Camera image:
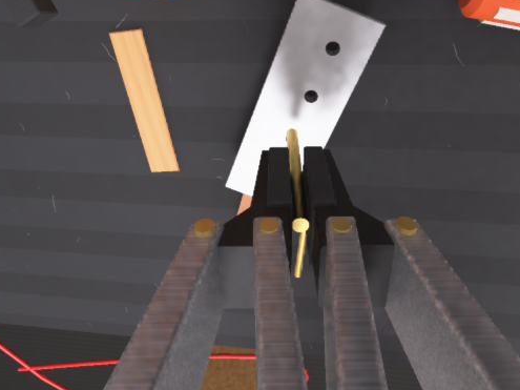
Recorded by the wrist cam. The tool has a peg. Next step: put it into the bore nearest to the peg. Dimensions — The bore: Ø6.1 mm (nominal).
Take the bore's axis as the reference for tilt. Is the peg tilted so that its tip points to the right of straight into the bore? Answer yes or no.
no
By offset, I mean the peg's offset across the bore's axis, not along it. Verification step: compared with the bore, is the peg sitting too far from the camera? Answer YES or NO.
NO
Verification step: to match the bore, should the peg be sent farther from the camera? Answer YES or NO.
YES
